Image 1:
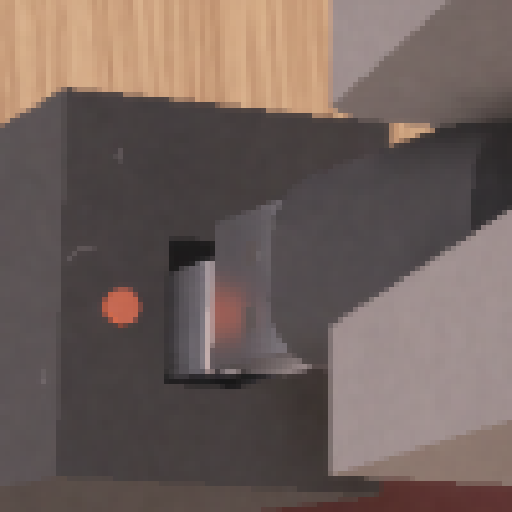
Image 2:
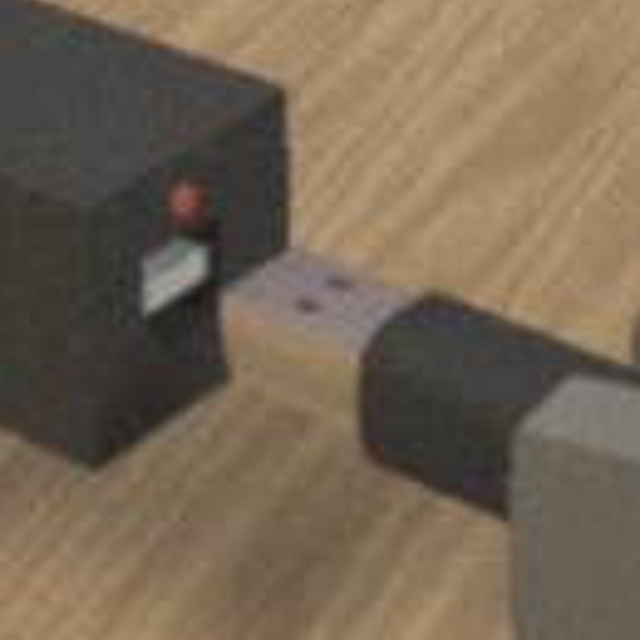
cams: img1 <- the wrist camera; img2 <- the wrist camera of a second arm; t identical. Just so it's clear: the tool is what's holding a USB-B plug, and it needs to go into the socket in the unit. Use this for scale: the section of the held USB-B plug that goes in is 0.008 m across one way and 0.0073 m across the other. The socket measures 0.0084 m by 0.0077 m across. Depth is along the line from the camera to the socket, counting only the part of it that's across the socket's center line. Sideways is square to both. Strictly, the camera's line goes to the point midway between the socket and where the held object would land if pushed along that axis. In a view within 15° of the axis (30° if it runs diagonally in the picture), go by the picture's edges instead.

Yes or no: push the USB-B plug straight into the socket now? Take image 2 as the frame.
Yes. It's lined up and straight, so slide it straight in.
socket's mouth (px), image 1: [228, 315]
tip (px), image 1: [271, 302]
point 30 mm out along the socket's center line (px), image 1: [460, 244]
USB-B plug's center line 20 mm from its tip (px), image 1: [428, 257]
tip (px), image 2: [257, 314]
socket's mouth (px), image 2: [184, 284]
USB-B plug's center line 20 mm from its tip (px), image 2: [501, 417]
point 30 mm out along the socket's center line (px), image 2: [549, 435]
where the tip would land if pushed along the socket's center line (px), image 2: [184, 284]
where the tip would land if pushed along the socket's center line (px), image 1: [228, 315]

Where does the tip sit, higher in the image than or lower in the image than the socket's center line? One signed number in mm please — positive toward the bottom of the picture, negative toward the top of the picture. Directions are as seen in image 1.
0.0

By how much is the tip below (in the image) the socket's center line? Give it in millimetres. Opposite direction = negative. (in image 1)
0.0
